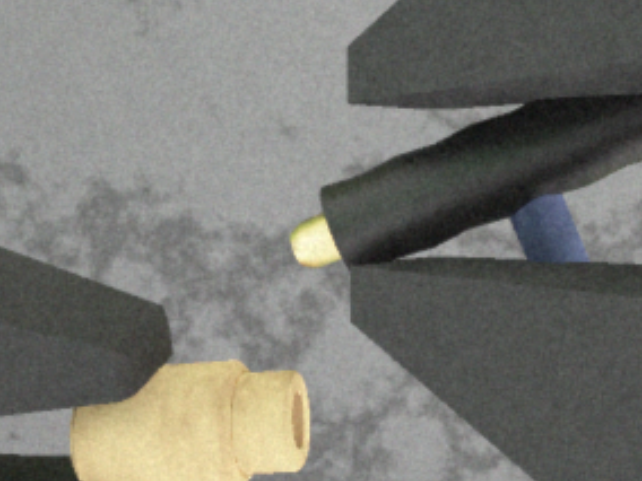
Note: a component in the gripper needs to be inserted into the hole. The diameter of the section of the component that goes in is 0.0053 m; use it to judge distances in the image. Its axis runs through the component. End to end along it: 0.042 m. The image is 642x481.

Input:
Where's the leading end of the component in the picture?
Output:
(298, 249)
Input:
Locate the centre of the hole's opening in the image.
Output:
(299, 419)
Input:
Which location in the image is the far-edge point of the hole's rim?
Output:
(305, 416)
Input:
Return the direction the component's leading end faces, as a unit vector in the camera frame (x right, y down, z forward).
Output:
[-0.91, 0.38, 0.15]
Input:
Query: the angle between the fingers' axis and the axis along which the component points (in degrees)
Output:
40°
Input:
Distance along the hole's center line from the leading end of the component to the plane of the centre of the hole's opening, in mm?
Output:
2.9 mm
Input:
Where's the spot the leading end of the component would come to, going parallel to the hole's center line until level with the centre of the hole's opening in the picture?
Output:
(271, 251)
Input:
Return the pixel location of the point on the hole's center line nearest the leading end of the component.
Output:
(325, 418)
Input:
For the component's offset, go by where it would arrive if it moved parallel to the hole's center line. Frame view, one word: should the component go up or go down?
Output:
down
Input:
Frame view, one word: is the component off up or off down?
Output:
up
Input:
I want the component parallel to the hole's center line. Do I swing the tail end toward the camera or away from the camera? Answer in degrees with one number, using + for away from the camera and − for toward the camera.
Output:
4
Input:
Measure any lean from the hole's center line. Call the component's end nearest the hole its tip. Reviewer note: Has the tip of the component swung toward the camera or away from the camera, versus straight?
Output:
The tip has swung 4° away from the camera.
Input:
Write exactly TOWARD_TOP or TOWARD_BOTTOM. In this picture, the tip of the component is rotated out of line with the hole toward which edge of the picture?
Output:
TOWARD_BOTTOM
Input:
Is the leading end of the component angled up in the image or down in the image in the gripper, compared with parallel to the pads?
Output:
Down
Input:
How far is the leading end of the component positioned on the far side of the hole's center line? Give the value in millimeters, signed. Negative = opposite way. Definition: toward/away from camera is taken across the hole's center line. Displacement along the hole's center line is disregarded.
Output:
-8.2
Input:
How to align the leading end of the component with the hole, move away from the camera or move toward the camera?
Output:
Away
